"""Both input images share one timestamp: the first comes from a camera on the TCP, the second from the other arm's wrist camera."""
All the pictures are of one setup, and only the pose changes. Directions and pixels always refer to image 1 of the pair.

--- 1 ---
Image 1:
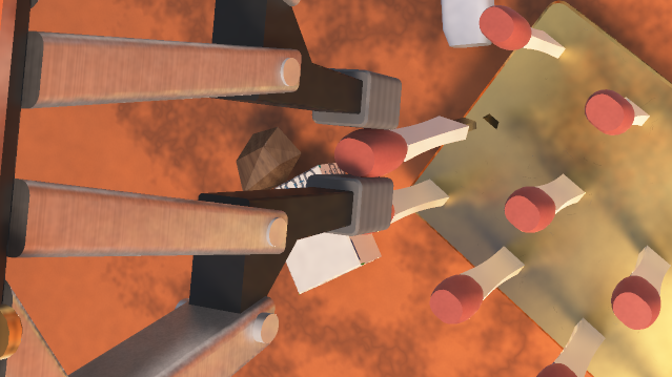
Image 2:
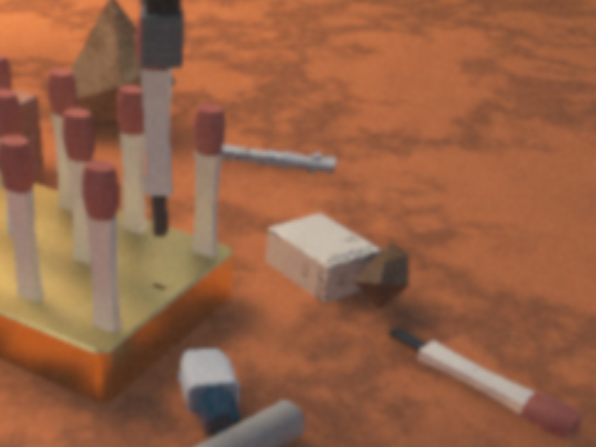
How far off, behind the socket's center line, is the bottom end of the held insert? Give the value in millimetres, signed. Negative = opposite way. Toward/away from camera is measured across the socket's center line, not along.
+0.1
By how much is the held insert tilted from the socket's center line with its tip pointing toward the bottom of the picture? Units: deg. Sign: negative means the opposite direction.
-4.6
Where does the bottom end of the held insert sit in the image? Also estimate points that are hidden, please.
(470,122)
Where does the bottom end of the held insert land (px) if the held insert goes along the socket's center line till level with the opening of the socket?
(491,120)

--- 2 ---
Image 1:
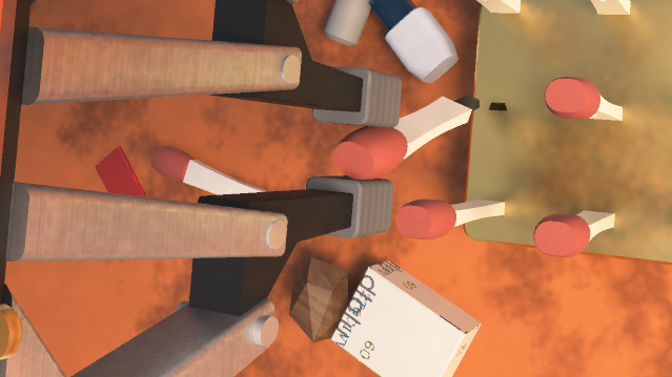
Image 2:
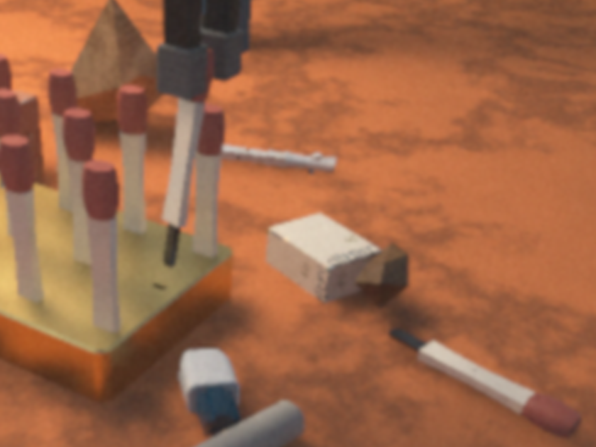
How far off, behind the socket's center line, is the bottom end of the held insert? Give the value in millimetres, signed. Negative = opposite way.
+4.5
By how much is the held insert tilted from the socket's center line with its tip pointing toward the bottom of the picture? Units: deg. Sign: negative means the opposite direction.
-14.3
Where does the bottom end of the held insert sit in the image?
(473,99)
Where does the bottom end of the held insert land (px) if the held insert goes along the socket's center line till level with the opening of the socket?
(485,102)

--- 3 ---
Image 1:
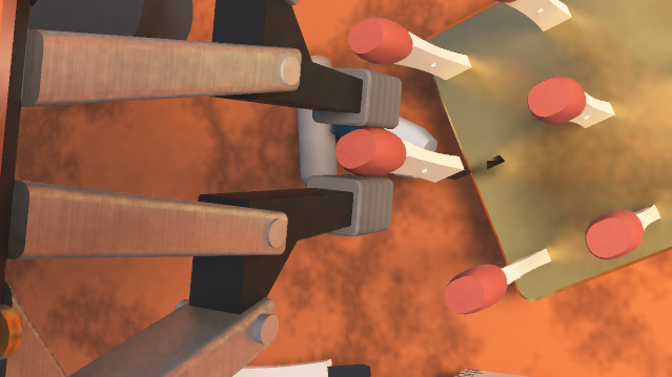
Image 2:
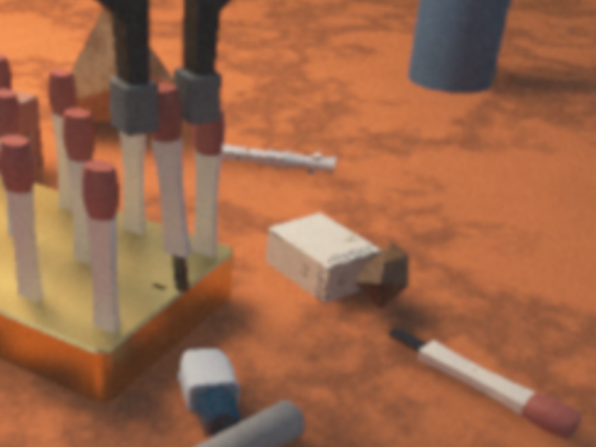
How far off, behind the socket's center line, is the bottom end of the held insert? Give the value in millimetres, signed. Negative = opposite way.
+9.2
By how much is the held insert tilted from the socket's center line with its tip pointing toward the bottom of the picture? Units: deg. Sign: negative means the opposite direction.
+4.6
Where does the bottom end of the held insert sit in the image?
(463,173)
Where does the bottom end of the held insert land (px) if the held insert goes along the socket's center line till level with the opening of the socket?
(466,173)

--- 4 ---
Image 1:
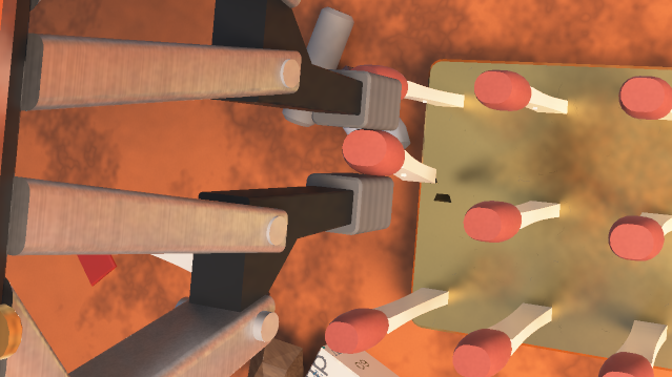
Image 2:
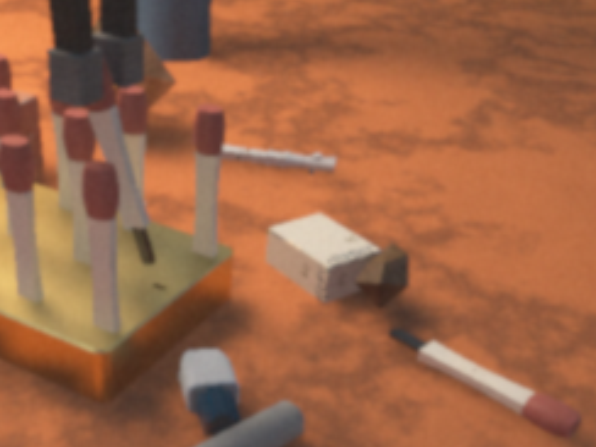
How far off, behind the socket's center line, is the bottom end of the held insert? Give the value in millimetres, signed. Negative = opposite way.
-1.4
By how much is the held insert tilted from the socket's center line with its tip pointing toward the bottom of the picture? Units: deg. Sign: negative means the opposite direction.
+5.2
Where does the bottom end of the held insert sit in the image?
(429,179)
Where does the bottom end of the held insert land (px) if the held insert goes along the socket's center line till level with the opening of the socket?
(445,178)
